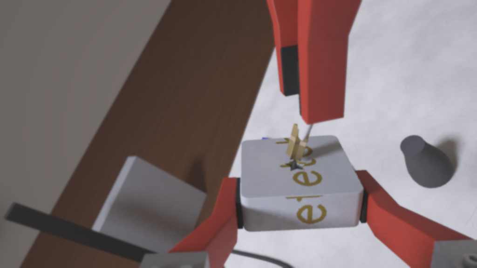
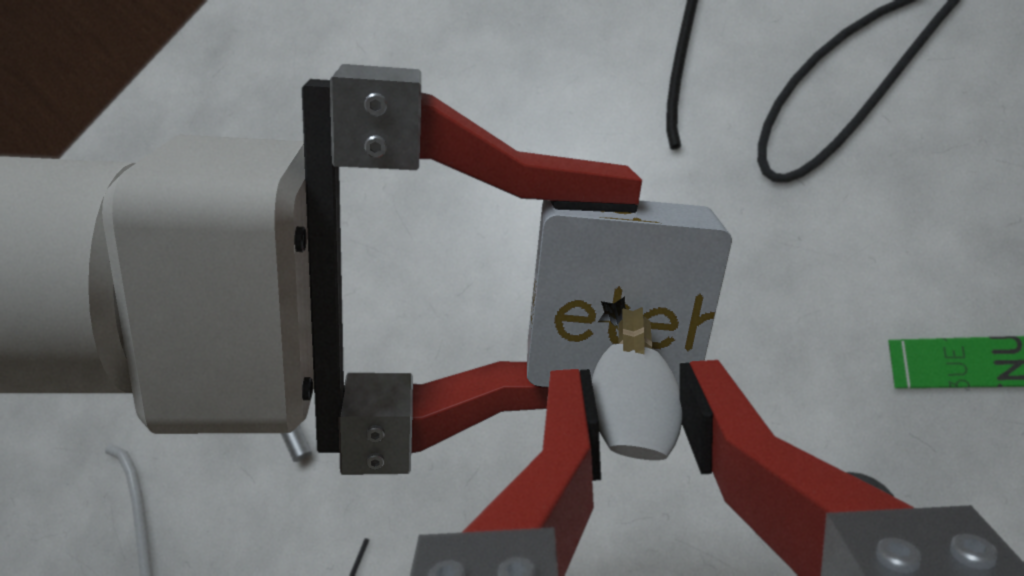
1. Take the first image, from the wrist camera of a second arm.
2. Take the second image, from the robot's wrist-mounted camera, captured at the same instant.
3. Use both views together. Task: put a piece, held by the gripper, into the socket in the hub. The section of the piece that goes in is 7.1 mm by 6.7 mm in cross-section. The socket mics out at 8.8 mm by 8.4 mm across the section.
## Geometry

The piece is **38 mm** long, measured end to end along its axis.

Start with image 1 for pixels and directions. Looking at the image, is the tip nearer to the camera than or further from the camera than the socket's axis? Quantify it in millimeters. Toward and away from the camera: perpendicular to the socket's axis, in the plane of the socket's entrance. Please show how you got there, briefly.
Image 1: tip at (294, 156), socket at (296, 165)
Image 2: tip at (633, 317), socket at (615, 313)
Let g be the gap along the axis, d the offset away from image 1's camera, and s the offset to the right in image 1
s ≈ -0.7 mm
In image 1 it looks 3.5 mm out along the axis: 0.82 g + 0.57 d = 3.5
In image 2 it looks 3.7 mm across the axis (right is positive): 0.88 d - 0.48 s = 3.7
Solving: g = 1.6 mm, d = 3.8 mm
Final answer: 3.8 mm further
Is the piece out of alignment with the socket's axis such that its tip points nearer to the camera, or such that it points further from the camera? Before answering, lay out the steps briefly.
If it were straight, the piece would be seen about 57° from end-on
It's seen about 55° from end-on
Its back end leans 57 - 55 = 2° nearer to the camera, so its tip points further from the camera
Final answer: Further
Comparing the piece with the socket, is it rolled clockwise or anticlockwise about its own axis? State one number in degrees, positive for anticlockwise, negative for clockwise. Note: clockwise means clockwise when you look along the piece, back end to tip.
-3
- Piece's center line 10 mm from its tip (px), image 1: (300, 135)
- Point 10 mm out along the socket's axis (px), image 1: (296, 143)
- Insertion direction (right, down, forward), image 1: [0.08, 0.87, 0.48]
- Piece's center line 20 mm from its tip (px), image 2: (635, 380)
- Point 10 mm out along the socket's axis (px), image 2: (620, 334)
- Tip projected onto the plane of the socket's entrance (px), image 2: (632, 314)
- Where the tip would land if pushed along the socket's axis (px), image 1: (294, 159)
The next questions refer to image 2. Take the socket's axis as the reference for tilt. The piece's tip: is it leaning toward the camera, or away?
toward
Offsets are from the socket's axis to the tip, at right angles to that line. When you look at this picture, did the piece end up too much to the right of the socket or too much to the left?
right
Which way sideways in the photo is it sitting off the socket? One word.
right
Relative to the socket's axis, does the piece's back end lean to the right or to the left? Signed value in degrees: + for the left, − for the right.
9
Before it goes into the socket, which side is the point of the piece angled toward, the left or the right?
It's angled toward the right.
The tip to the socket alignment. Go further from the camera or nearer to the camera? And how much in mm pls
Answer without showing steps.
1.4 mm nearer
